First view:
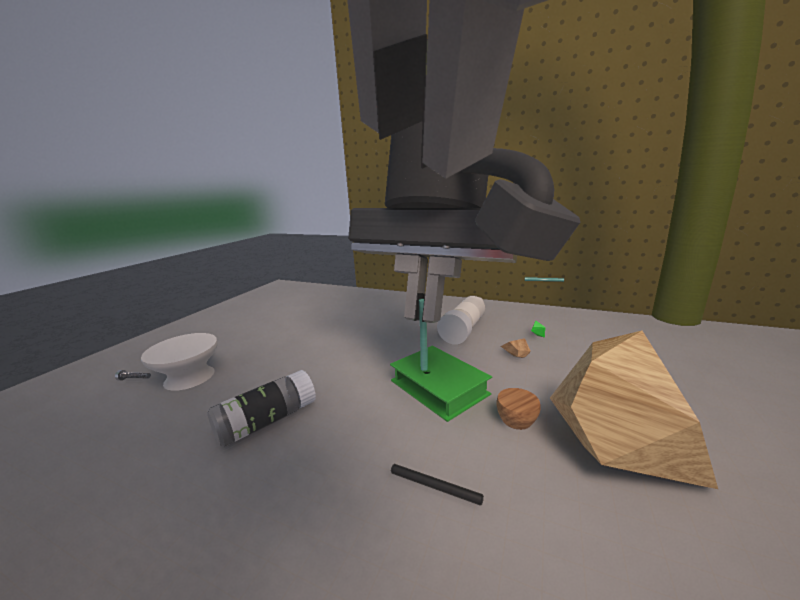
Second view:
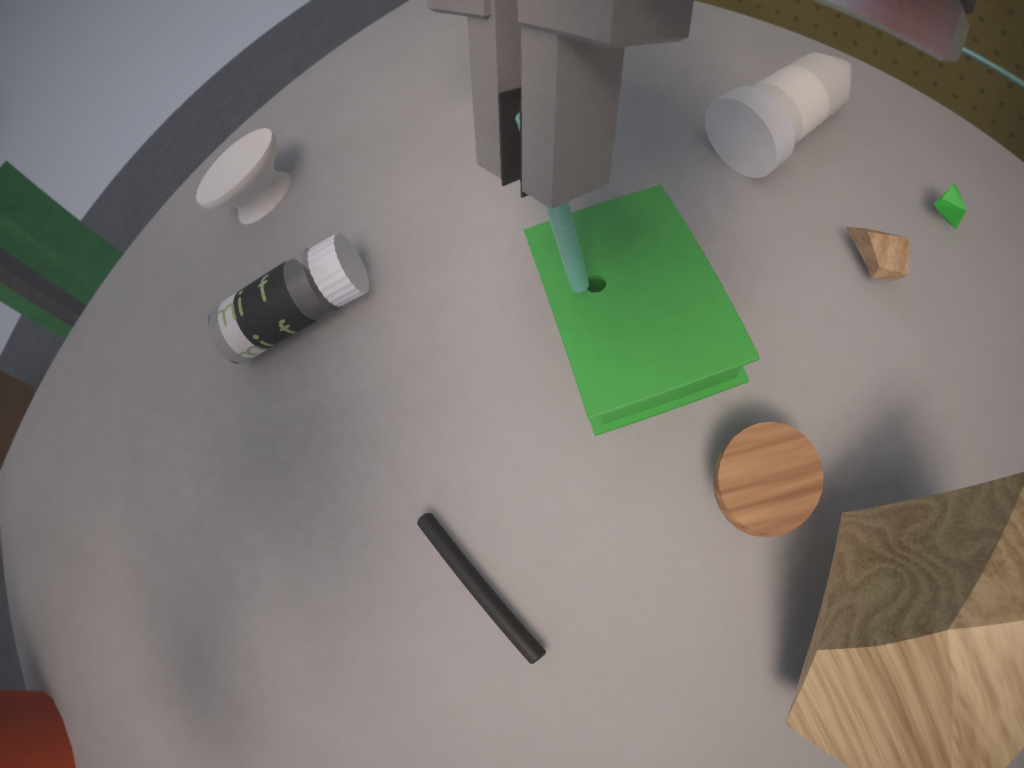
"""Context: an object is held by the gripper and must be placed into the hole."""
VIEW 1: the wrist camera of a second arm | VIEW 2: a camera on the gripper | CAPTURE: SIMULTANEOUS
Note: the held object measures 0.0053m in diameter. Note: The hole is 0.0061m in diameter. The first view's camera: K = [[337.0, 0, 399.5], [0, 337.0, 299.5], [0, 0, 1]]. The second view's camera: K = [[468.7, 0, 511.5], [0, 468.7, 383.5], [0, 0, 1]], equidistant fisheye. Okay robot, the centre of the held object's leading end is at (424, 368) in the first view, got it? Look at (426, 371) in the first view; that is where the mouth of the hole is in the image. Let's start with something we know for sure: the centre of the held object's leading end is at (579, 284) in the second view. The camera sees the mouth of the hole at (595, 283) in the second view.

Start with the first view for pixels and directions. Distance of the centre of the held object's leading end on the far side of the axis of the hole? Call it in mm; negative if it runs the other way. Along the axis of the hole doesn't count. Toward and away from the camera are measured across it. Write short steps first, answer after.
The first view: lower end at (424, 368), hole at (426, 371)
The second view: lower end at (579, 284), hole at (595, 283)
Let g be the gap along the axis, d the offset away from the first view's camera, and s the offset to the right in the first view
s ≈ -2.0 mm
In the first view it looks 2.4 mm out along the axis: 0.84 g + 0.54 d = 2.4
In the second view it looks -4.4 mm across the axis (right is positive): 0.53 d + 0.85 s = -4.4
Solving: g = 6.1 mm, d = -5.1 mm
So: -5.1
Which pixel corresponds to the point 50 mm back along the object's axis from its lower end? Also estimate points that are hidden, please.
(422, 309)
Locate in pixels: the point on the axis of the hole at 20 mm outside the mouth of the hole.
(426, 349)
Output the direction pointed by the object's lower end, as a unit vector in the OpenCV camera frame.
[0.04, 0.94, 0.35]
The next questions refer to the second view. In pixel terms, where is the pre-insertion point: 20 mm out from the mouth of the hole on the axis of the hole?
(586, 240)
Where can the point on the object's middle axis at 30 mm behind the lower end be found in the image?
(559, 211)
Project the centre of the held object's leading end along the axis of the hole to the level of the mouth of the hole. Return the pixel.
(582, 296)
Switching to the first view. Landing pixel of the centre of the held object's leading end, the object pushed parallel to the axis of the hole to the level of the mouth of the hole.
(424, 375)
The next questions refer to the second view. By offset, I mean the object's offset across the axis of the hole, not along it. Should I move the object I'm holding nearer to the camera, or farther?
I should move it farther.
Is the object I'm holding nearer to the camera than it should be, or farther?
It's nearer than it should be.
